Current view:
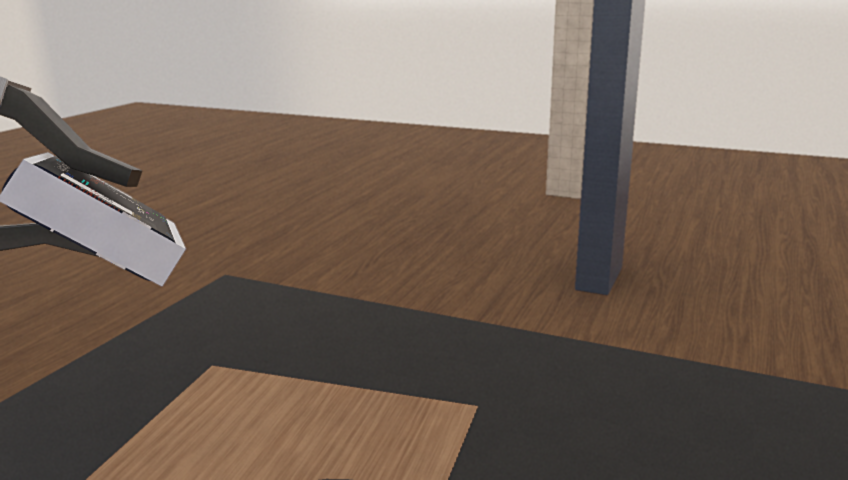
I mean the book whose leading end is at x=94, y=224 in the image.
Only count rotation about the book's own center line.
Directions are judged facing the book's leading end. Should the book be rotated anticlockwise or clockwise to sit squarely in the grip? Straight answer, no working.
Anticlockwise
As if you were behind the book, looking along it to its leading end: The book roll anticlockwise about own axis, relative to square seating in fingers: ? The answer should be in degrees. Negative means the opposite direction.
13
